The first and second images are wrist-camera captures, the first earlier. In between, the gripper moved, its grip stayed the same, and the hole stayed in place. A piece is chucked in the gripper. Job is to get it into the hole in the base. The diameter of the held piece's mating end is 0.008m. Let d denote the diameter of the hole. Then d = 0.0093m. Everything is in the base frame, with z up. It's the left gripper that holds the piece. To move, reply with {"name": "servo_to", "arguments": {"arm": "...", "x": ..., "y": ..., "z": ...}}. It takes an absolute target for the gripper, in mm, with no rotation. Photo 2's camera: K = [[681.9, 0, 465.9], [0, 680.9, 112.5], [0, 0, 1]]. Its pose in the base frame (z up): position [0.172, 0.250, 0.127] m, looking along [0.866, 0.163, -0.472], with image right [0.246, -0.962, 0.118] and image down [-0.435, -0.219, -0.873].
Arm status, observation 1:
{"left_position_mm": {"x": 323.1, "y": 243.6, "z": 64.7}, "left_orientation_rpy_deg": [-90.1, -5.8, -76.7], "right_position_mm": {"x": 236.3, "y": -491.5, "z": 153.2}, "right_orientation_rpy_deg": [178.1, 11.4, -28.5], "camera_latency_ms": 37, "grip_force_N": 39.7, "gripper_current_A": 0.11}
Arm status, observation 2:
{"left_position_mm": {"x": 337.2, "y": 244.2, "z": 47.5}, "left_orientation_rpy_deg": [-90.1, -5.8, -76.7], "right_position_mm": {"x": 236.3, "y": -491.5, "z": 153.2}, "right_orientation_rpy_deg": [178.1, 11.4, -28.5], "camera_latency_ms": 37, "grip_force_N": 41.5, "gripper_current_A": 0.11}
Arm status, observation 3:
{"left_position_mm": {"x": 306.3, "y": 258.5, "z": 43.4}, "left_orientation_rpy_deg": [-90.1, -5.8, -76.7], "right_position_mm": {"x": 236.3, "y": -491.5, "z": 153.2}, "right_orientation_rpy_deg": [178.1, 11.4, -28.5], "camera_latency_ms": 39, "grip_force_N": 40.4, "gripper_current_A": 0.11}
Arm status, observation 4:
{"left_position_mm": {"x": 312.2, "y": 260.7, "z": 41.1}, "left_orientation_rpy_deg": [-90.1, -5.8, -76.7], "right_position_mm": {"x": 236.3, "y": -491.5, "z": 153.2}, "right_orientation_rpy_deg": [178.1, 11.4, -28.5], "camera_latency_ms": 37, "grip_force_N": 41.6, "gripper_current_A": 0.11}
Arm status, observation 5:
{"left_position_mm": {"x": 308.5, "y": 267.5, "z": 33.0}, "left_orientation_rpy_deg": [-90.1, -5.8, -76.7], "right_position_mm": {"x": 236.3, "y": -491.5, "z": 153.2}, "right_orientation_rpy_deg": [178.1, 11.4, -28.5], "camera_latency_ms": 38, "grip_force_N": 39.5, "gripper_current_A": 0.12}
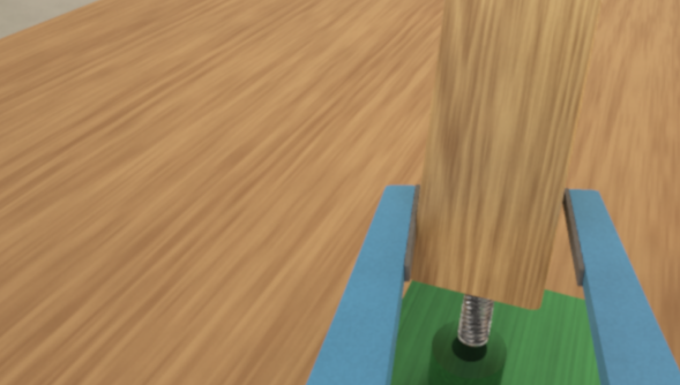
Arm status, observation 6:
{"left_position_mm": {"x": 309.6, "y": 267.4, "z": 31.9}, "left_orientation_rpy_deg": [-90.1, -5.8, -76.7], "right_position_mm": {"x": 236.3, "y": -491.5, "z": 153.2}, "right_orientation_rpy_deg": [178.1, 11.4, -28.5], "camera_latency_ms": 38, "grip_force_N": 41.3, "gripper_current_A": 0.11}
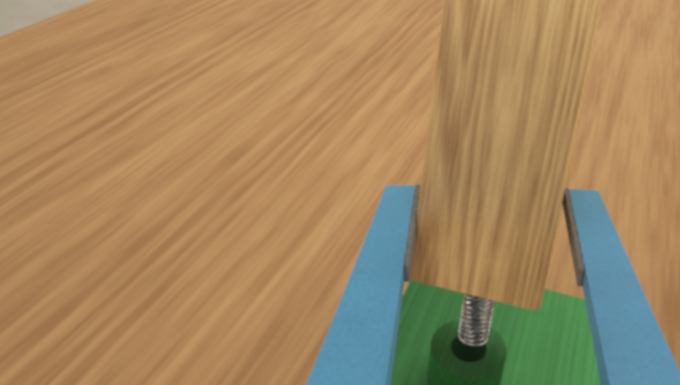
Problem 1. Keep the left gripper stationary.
{"name": "servo_to", "arguments": {"arm": "left", "x": 309.6, "y": 267.4, "z": 31.9}}

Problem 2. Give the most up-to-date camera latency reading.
38 ms
